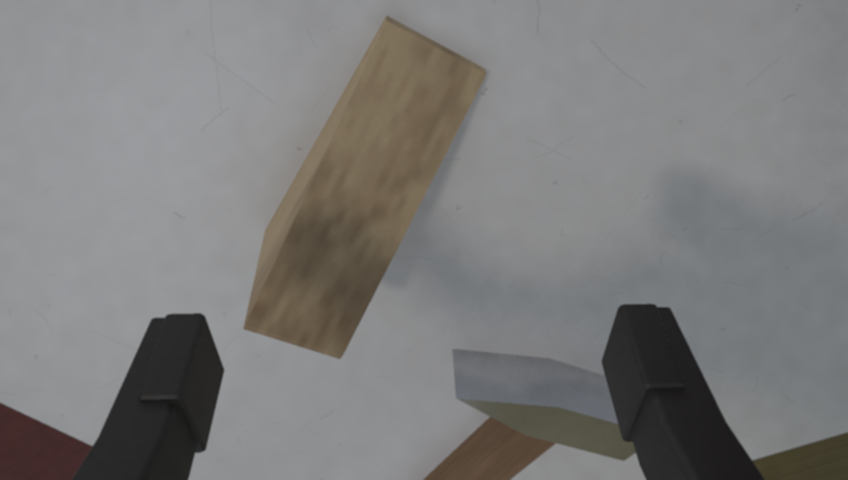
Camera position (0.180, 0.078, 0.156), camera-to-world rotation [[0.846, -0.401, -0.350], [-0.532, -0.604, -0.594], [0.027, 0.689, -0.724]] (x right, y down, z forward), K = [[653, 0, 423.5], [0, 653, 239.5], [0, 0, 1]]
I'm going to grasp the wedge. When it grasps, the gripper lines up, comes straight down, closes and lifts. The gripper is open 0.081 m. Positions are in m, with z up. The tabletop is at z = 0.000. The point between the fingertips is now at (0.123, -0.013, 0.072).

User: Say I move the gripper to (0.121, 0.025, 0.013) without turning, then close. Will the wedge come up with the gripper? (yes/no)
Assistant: no
